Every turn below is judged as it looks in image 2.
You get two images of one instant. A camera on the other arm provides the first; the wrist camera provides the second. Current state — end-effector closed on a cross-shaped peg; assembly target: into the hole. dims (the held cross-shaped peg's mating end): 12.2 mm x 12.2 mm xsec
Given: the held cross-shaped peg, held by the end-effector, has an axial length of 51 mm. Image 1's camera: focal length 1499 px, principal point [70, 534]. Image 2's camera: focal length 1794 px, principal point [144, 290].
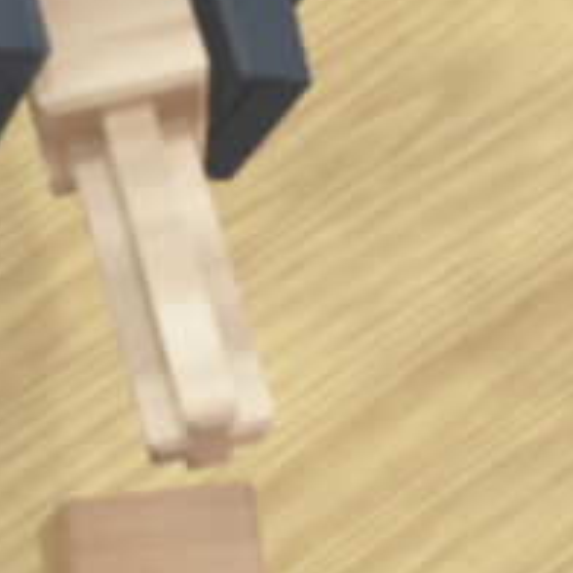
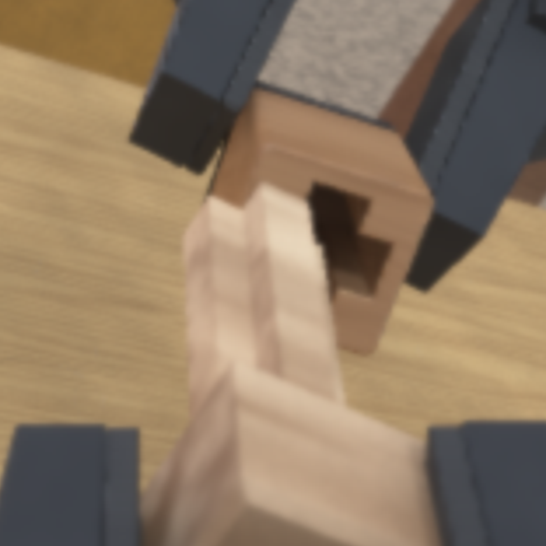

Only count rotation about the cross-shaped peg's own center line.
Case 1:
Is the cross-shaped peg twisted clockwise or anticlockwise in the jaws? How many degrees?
Clockwise, 28°
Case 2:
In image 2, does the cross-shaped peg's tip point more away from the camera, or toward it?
Away
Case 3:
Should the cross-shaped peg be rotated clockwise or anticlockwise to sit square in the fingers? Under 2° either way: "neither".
Anticlockwise
